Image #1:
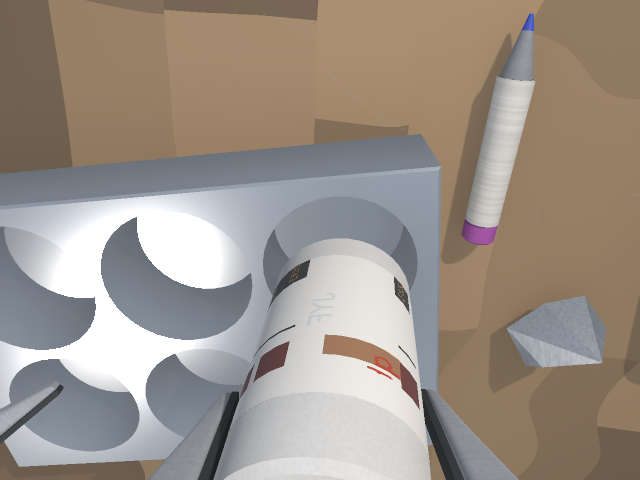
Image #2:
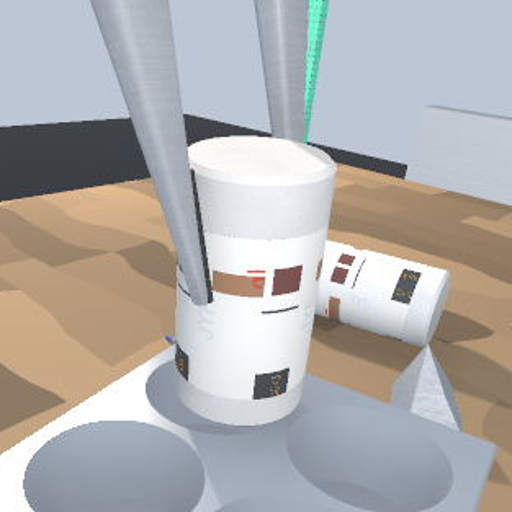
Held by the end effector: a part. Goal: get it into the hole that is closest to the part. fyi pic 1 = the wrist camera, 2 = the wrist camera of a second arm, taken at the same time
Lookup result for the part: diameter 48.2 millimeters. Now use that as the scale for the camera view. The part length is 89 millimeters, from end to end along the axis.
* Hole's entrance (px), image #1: x=339, y=267
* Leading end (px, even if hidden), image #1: x=342, y=293
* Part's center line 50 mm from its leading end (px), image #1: x=332, y=397
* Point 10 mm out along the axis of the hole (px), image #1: x=340, y=282
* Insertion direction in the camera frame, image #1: [0.02, -0.46, 0.89]
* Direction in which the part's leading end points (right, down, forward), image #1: [0.10, -0.47, 0.88]
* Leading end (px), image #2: x=237, y=388
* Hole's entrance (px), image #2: x=217, y=390
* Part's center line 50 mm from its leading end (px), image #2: x=247, y=270
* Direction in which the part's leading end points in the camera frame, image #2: [-0.04, 0.85, 0.52]
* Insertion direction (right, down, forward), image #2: [-0.08, 0.88, 0.46]
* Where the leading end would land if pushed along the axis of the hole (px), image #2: x=236, y=397
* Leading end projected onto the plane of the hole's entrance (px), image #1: x=342, y=287

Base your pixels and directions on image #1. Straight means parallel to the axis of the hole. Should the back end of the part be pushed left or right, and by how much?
Right, 4.5°

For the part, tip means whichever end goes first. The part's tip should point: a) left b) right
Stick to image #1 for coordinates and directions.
a

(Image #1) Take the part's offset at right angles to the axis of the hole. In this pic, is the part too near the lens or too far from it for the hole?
Too far

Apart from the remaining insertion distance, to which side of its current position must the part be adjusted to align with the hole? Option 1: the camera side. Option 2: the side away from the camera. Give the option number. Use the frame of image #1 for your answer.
1

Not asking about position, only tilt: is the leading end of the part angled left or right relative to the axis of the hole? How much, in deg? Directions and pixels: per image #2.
Right, 2.0°
